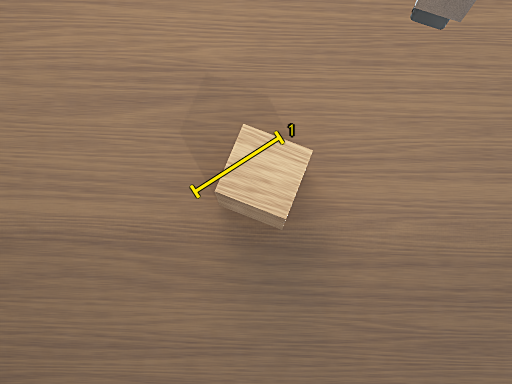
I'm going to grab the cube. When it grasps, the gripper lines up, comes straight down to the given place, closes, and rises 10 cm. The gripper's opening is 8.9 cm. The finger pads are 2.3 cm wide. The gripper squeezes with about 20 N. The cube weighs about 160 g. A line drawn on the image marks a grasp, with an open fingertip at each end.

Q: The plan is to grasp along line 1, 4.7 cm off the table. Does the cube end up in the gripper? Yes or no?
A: No
